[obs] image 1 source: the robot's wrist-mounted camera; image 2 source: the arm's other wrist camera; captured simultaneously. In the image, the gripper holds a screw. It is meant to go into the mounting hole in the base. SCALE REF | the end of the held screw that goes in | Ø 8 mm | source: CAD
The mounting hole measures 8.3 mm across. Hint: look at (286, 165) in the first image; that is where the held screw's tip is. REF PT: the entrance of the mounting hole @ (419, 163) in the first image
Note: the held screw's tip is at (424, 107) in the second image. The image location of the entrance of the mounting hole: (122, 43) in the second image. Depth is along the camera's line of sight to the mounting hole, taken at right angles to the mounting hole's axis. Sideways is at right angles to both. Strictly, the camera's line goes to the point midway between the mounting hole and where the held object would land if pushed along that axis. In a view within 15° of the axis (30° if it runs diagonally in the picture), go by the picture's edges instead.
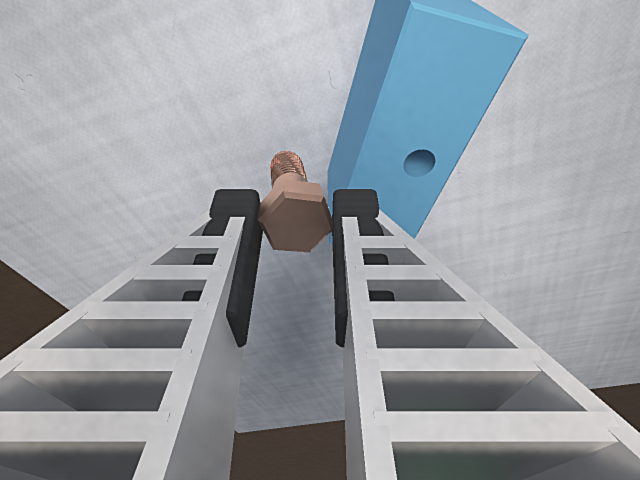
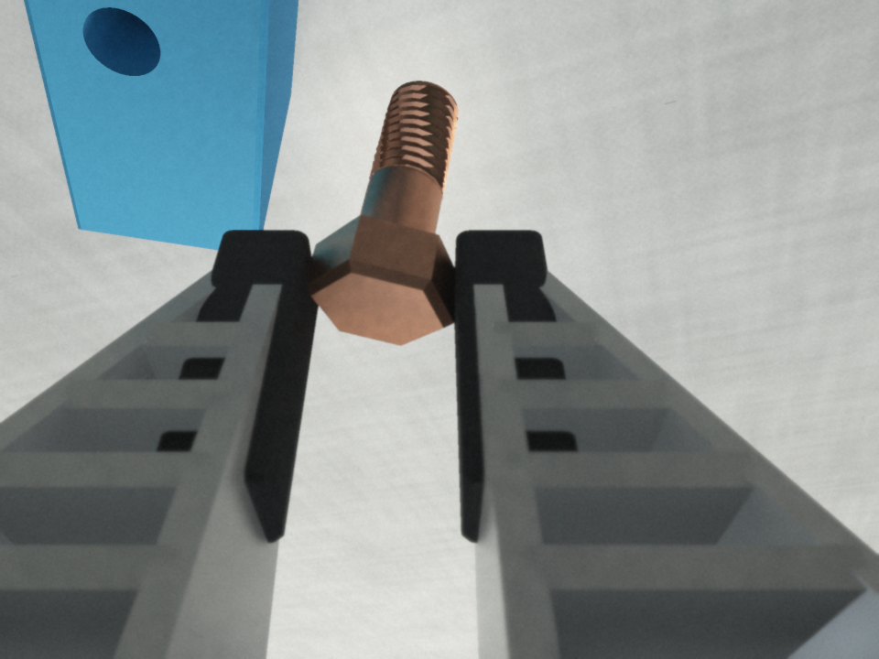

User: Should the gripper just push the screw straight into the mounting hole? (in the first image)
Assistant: No. Tilt the screw's back end 10° to the left and 6° away from the viewer, pivoting on its tip. Shift the screw 33.0 mm to the right and 10.0 mm away from the viewer. Then slide it straight in.
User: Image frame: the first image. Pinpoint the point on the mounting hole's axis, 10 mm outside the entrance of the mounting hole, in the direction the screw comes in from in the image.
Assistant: (427, 185)
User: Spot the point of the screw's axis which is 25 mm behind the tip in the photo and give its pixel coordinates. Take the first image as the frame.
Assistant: (296, 220)
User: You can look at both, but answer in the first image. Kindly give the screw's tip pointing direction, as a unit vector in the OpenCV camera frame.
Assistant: [-0.15, -0.57, 0.81]
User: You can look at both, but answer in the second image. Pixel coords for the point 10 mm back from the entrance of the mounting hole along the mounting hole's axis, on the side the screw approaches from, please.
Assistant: (96, 94)
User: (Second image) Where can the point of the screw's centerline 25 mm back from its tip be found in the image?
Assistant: (382, 293)
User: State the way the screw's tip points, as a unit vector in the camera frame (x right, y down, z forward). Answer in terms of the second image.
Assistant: [0.15, -0.86, 0.49]
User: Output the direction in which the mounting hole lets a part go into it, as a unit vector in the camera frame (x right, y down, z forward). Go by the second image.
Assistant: [0.00, -0.79, 0.61]
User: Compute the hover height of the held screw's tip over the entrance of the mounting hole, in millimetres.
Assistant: 7.0 mm
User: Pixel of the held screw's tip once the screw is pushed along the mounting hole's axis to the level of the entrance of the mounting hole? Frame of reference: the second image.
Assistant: (424, 71)
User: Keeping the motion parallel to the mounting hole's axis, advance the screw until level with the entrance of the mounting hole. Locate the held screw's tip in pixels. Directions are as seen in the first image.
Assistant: (288, 151)
